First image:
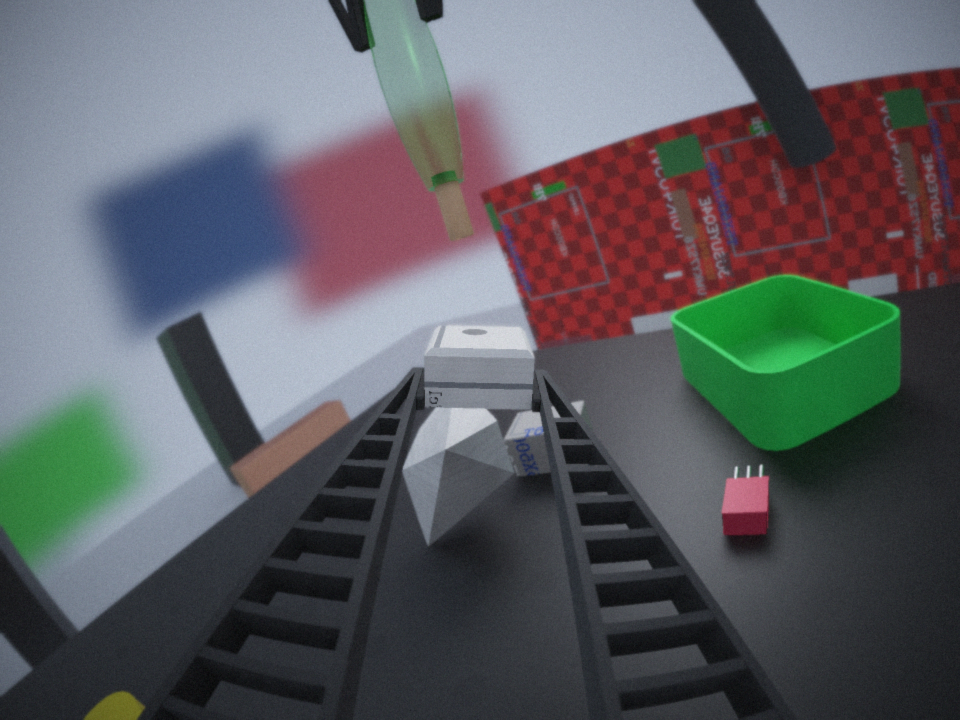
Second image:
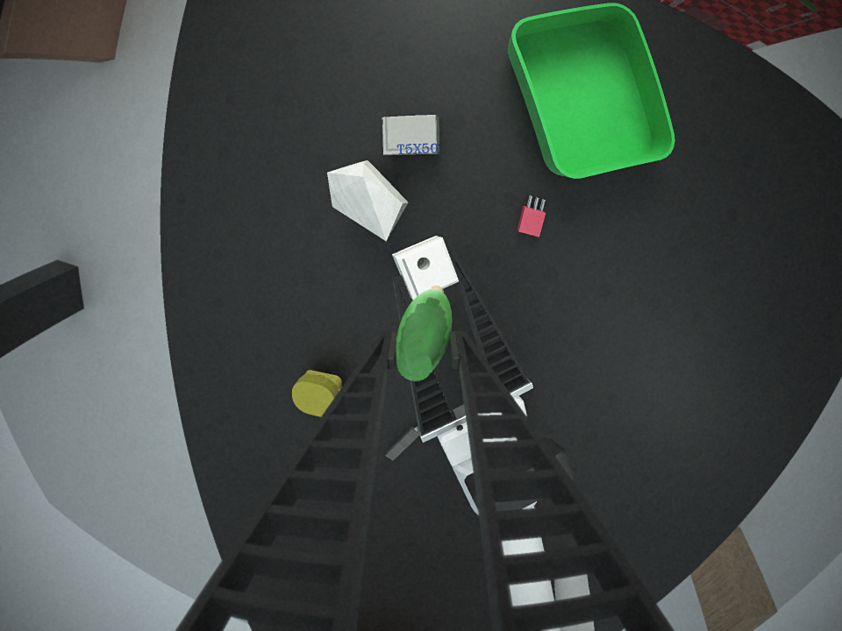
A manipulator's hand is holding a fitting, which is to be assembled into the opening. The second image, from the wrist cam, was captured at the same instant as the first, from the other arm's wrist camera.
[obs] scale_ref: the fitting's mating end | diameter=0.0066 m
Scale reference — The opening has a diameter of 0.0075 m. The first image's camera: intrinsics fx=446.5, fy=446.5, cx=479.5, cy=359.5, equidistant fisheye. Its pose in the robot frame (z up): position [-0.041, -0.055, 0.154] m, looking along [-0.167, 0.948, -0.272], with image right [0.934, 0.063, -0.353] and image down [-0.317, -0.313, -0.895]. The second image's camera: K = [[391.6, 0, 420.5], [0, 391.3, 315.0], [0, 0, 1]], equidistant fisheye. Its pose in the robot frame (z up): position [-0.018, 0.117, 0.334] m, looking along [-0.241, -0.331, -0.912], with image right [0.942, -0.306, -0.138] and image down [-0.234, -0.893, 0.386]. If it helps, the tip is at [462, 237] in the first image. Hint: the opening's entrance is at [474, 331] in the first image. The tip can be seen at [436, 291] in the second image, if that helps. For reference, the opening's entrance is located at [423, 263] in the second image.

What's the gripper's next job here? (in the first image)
Swing the fitting's rear end 18 degrees right and 7 degrees to the near side, pivoting on its tip. Move the fitting 4 mm right and 9 mm to the far side. Then guide it straight in.
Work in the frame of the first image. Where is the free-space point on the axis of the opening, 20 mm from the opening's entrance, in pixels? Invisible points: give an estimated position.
[476, 264]
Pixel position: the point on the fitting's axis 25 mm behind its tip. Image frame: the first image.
[435, 150]
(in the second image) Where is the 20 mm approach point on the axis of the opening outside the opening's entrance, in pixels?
[432, 269]
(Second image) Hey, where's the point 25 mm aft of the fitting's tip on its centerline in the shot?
[432, 304]
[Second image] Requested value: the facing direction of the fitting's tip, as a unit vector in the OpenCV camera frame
[0.11, -0.29, 0.95]
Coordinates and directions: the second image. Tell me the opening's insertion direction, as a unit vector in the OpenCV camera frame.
[-0.22, -0.27, 0.94]
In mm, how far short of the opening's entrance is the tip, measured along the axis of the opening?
28 mm
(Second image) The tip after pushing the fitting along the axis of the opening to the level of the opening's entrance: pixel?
[423, 280]
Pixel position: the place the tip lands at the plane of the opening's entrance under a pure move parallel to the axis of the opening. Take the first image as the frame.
[460, 340]
